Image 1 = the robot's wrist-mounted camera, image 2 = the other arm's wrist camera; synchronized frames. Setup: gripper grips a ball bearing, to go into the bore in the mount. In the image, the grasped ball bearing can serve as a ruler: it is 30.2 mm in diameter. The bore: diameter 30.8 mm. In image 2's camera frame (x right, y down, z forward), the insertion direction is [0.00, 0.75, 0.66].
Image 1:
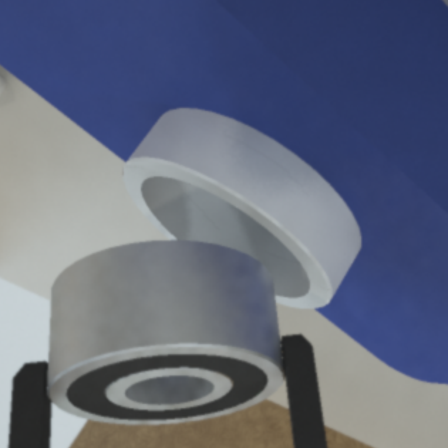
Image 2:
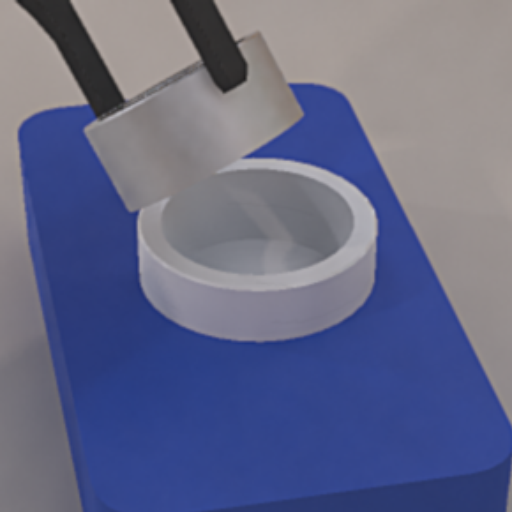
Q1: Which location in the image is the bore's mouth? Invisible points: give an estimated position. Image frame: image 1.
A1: (224, 241)
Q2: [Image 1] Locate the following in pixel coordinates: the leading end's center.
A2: (166, 295)
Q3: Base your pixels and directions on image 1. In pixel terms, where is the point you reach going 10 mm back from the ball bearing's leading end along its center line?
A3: (168, 363)
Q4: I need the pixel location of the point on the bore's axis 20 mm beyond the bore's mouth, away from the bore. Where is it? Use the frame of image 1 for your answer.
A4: (153, 348)
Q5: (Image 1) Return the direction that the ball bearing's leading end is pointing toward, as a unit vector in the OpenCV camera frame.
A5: [-0.13, -0.88, 0.46]
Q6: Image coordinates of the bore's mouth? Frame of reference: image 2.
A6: (257, 219)
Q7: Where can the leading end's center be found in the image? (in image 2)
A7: (215, 162)
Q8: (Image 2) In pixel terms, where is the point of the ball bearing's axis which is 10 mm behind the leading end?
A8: (183, 102)
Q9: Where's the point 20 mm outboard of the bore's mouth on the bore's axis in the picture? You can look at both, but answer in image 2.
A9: (257, 107)
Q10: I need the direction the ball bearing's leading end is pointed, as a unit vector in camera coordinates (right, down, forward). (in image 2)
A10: [0.48, 0.84, 0.25]
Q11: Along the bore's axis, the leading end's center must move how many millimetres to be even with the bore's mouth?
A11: 14 mm
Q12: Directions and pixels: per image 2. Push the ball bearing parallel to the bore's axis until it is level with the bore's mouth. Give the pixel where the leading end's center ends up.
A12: (217, 240)
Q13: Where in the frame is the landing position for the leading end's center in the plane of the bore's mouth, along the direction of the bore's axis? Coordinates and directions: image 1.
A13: (219, 217)
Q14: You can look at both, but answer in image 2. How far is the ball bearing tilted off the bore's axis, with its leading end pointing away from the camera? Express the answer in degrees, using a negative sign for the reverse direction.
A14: -25
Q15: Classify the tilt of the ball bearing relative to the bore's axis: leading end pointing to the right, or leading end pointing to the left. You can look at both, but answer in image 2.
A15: Right
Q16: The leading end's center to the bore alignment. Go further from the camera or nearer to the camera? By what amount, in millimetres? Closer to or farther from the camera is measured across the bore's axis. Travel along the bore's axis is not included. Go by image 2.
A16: Further, 6 mm
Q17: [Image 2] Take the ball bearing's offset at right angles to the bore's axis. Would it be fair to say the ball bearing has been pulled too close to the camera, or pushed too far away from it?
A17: pulled
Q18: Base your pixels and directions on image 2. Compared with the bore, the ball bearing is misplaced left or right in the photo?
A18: Left
